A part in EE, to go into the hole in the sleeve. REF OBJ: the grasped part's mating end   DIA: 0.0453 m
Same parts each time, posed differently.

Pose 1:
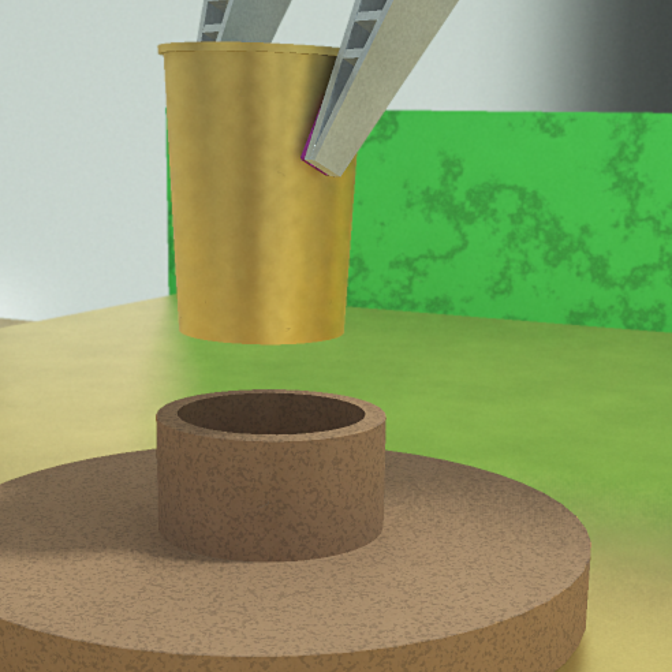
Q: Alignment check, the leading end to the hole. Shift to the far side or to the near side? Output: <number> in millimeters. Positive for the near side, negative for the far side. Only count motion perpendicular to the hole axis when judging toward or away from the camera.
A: 1.4
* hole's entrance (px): x=271, y=412

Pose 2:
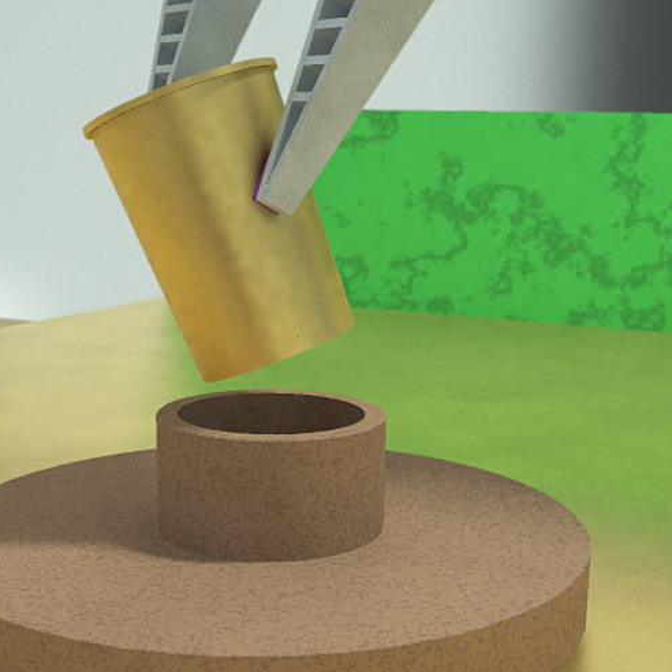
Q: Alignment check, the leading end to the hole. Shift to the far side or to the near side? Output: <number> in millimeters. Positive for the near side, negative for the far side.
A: 4.0
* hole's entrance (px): x=271, y=412

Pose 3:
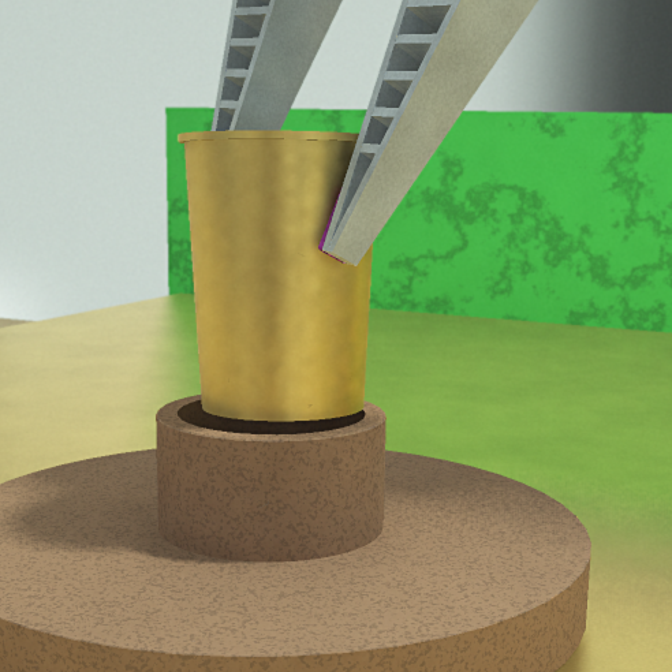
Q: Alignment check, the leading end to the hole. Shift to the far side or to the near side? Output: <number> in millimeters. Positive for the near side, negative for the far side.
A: 2.2
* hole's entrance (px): x=271, y=412

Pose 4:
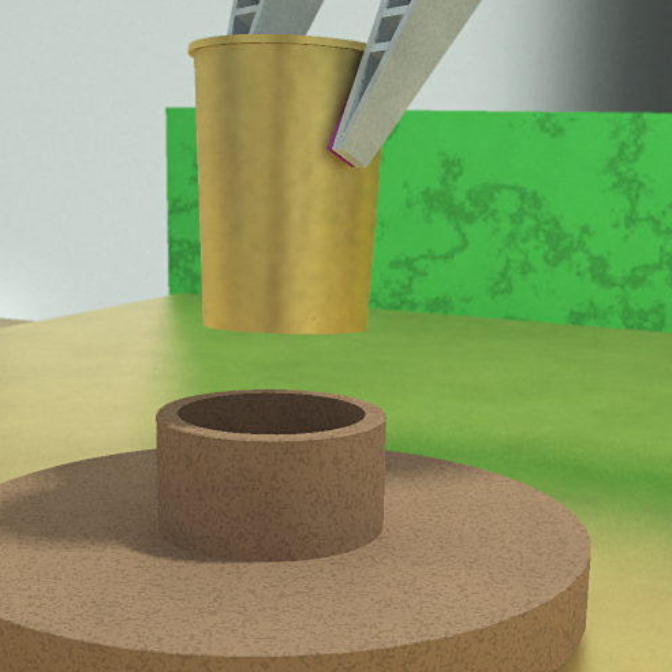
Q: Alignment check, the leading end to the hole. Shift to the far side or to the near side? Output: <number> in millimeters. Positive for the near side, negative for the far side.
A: 3.7
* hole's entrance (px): x=271, y=412

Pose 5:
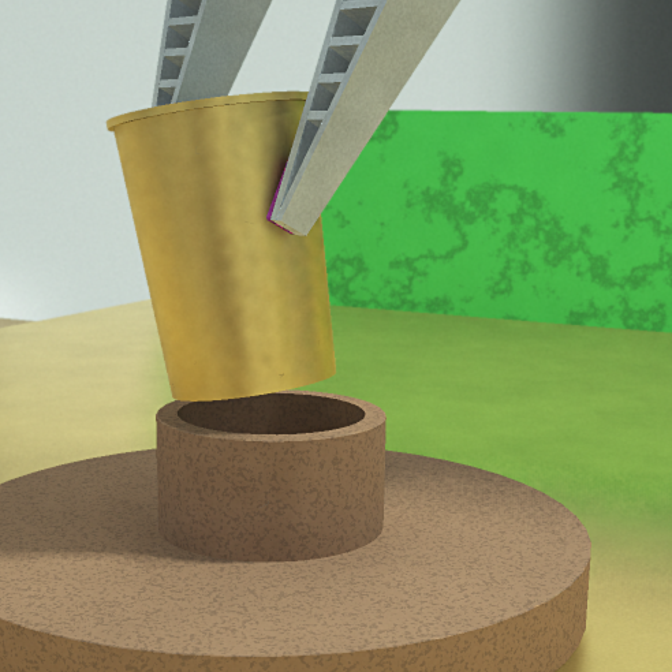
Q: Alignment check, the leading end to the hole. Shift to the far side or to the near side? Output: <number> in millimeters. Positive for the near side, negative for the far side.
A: -3.3
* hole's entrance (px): x=271, y=412

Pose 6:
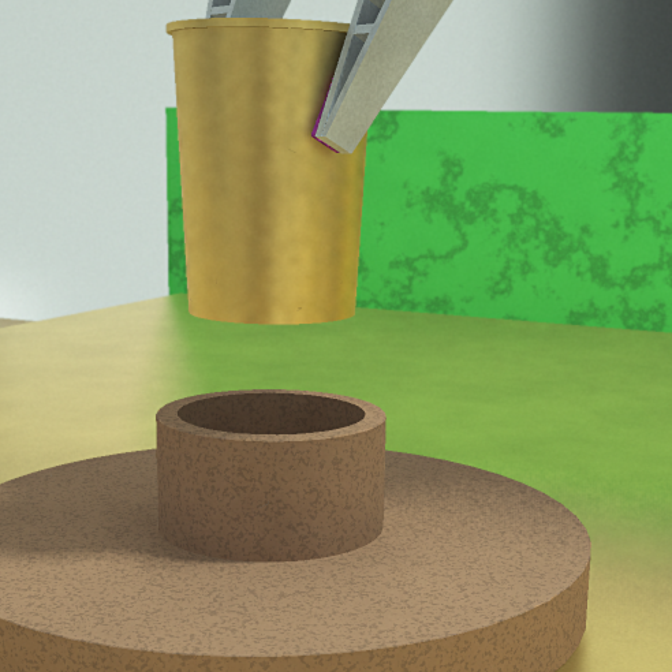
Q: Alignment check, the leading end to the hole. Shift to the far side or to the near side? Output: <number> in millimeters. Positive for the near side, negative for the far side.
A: 0.0
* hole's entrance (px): x=271, y=412

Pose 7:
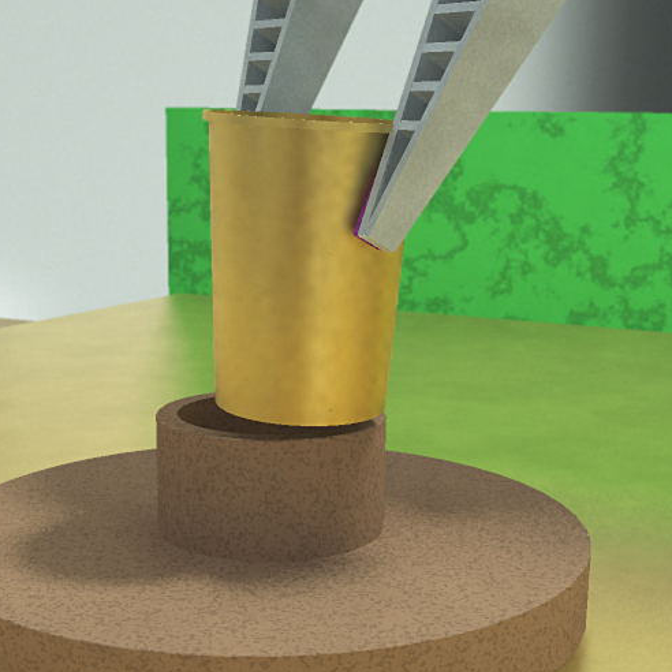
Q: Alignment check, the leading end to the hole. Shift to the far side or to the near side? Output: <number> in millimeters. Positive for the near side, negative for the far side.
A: -14.2
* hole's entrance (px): x=271, y=412

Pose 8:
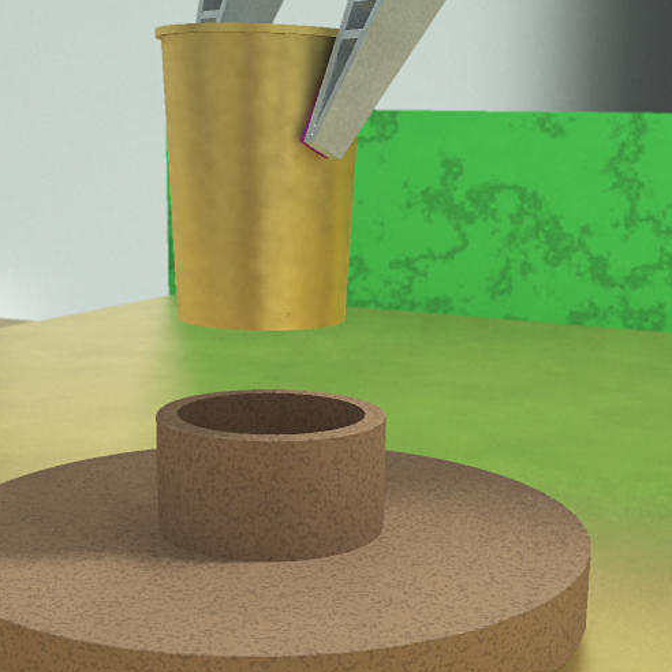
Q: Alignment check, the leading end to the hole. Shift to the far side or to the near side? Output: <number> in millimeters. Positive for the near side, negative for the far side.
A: -1.7
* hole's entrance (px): x=271, y=412
